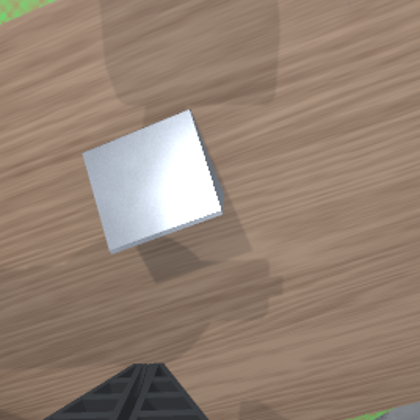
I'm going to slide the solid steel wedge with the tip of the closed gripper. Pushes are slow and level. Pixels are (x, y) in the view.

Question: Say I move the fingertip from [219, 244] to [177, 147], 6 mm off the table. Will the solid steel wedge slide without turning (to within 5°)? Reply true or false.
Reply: false
